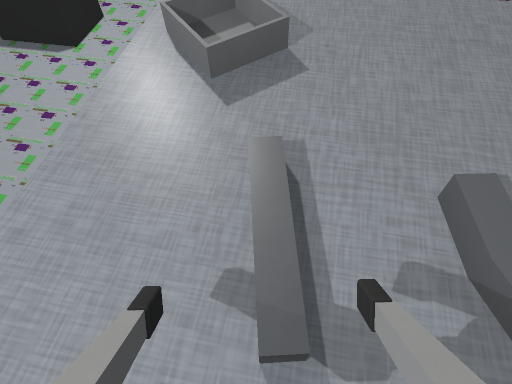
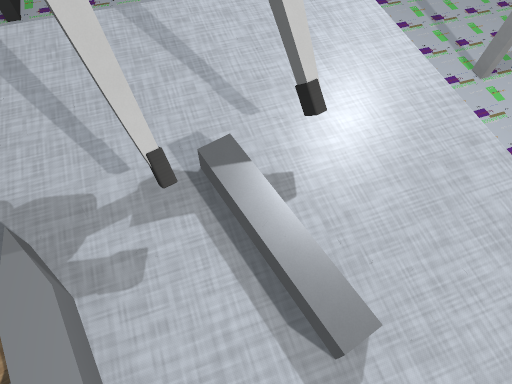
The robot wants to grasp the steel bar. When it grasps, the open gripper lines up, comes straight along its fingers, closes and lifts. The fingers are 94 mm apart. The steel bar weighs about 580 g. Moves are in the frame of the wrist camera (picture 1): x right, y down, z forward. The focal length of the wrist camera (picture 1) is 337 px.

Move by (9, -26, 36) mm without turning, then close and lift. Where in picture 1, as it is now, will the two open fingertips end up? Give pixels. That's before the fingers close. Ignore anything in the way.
(194, 236) and (354, 231)

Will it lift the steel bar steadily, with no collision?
Yes.
